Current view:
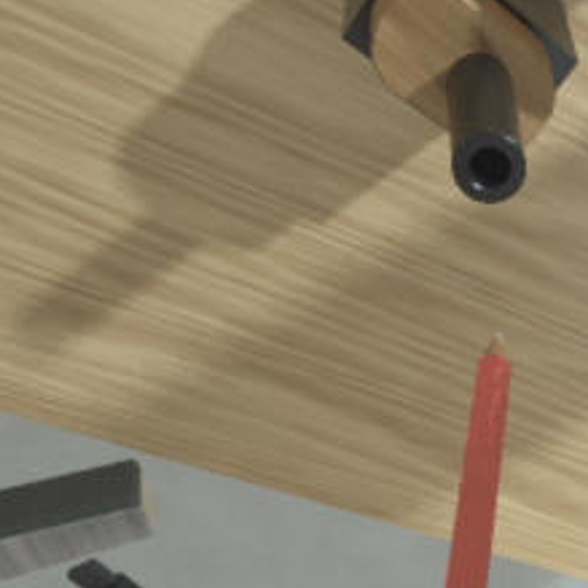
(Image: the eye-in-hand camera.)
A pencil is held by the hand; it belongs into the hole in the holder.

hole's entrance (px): (489,169)
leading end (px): (498,332)
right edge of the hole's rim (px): (510,167)
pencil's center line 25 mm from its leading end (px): (489,405)
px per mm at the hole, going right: 5.1
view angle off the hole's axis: 26.1°
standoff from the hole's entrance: 9 mm
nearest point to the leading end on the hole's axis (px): (492,192)
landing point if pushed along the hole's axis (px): (496,308)

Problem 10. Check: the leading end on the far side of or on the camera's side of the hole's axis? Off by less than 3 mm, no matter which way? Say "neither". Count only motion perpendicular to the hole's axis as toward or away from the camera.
far side

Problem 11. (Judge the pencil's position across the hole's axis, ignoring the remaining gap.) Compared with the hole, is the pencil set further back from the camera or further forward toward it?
Further back

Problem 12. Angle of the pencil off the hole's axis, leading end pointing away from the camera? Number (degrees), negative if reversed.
0.7

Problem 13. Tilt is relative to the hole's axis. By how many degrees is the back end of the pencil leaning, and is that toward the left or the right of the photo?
7.8°, toward the left.
